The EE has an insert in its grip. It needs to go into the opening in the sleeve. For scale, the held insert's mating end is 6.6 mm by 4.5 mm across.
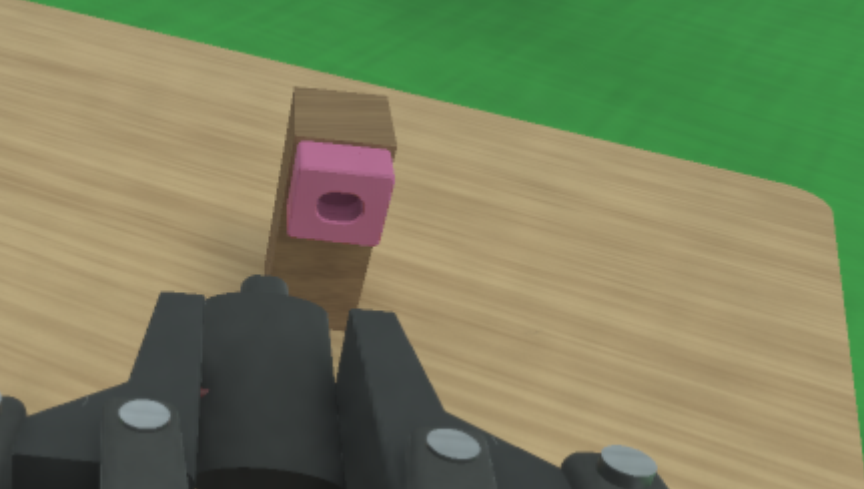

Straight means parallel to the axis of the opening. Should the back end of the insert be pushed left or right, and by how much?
Left, 2°

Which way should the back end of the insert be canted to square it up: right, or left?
It should be canted left.

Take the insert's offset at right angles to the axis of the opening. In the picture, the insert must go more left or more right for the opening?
More right
